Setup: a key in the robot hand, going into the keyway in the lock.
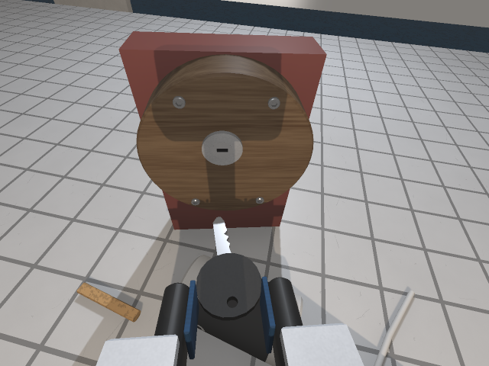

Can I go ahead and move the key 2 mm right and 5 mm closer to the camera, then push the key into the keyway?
Not yet. Swing the key's rear end 7 degrees left and 5 degrees farther from the camera, pivoting on its leading end. Then make that move, and slide it straight in.
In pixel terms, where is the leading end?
[218, 218]
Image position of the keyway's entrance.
[222, 150]
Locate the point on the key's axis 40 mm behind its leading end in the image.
[232, 303]
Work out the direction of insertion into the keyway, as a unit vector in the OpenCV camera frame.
[-0.07, -0.73, 0.68]
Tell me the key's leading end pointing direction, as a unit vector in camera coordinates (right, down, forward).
[-0.20, -0.67, 0.72]
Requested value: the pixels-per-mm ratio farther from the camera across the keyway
1.3
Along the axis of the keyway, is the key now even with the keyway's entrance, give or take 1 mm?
no
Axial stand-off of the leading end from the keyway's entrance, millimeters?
45 mm
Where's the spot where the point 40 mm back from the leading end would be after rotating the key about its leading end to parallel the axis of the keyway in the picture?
[218, 308]
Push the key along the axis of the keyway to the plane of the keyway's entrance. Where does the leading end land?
[219, 157]
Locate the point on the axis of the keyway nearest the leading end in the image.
[222, 211]
